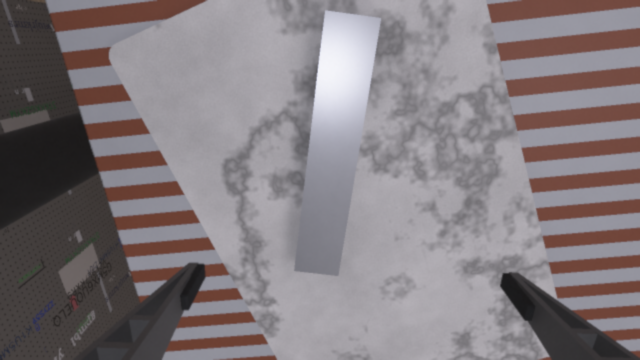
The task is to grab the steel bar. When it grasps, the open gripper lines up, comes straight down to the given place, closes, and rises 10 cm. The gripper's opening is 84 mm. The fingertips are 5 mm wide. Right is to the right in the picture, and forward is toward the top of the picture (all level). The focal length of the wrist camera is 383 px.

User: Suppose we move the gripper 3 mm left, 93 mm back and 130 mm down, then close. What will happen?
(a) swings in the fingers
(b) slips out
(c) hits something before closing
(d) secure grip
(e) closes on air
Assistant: e

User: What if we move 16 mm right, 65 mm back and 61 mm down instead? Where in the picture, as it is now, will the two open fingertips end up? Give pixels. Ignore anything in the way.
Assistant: [288, 315] and [459, 321]

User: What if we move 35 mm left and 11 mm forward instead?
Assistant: [75, 233] and [379, 242]

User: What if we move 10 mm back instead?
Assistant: [209, 298] and [495, 307]

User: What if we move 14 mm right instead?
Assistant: [253, 270] and [548, 279]

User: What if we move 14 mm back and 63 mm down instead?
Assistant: [249, 219] and [435, 225]

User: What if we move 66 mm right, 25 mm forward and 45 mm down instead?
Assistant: [410, 146] and [635, 152]

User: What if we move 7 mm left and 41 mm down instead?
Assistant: [218, 211] and [436, 217]
